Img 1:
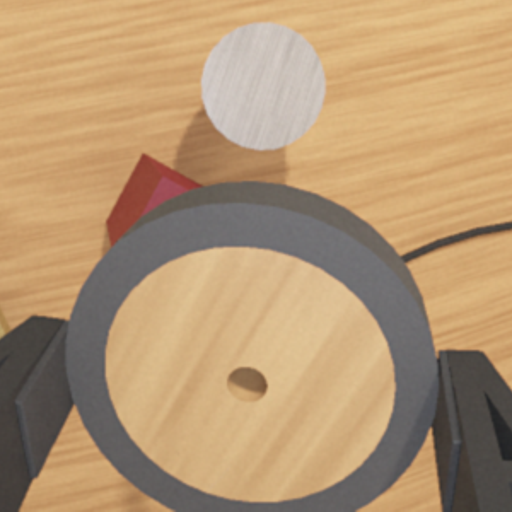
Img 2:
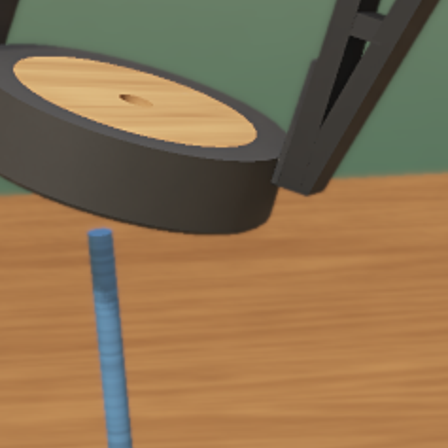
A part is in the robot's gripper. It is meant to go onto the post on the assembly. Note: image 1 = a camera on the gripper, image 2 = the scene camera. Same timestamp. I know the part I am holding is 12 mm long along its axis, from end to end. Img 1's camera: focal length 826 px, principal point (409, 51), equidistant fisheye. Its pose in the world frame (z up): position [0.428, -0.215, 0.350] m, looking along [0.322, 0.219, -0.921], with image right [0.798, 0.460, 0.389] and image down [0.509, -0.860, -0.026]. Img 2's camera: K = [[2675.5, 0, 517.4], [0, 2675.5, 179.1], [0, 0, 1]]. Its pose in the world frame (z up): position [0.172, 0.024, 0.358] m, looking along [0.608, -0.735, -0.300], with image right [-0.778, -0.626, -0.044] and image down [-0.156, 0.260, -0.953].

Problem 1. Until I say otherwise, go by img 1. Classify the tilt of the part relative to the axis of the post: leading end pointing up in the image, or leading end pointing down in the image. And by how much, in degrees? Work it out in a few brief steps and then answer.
Leading end at (257, 345)
10 mm back along its center line: (249, 377)
If it were straight, that would be at (274, 368)
The difference has a component of 7.7 px down in the image
At about 7.04 px/mm, that's 7.7 / 7.04 = 1.1 mm
Its back end leans asin(1.1 / 10) = 6° that way, so its leading end points up in the image
=> Up, 6 deg
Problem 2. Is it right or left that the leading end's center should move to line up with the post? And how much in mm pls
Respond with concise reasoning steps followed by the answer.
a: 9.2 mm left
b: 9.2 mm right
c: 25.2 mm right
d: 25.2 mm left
Leading end at (257, 345), post at (295, 409)
Gap along the axis ≈ 15.2 mm
Pushed straight on, it lands at (236, 316)
Its miss has a component of 55.4 px left
Scale that way ≈ 6.01 px/mm
Offset = 55.4 / 6.01 = 9.2 mm
=> b
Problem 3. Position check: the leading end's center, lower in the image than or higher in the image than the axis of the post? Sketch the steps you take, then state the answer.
Leading end at (257, 345), post at (295, 409)
Gap along the axis ≈ 15.2 mm
Pushed straight on, it lands at (236, 316)
Its miss has a component of 98.3 px up in the image
Scale that way ≈ 5.68 px/mm
Offset = 98.3 / 5.68 = 17.3 mm
=> Higher
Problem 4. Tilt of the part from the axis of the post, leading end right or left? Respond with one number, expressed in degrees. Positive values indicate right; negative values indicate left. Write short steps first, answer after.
Leading end at (257, 345)
10 mm back along its center line: (249, 377)
If it were straight, that would be at (274, 368)
The difference has a component of 24.8 px left
At about 7.49 px/mm, that's 24.8 / 7.49 = 3.3 mm
Its back end leans asin(3.3 / 10) = 19° that way, so its leading end points right
=> 19
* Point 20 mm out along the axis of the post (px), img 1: (332, 459)
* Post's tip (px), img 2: (99, 232)
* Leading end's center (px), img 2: (114, 174)
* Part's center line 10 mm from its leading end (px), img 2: (132, 113)
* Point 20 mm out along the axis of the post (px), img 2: (88, 112)
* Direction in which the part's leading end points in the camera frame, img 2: [-0.30, 0.92, 0.23]
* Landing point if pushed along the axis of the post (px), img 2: (123, 268)
